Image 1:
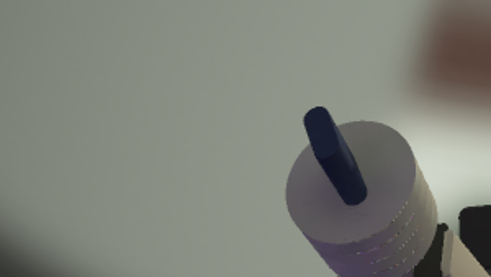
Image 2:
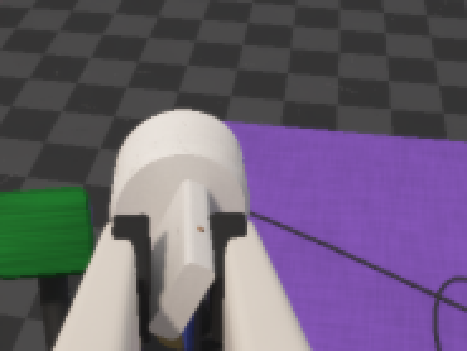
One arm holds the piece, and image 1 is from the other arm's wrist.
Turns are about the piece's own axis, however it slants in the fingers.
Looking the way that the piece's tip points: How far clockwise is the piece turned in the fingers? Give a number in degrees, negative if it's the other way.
26

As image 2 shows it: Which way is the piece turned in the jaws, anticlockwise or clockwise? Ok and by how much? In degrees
Clockwise, 26 degrees

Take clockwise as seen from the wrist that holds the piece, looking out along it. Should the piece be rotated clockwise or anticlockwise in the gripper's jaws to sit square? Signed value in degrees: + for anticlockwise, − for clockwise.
26
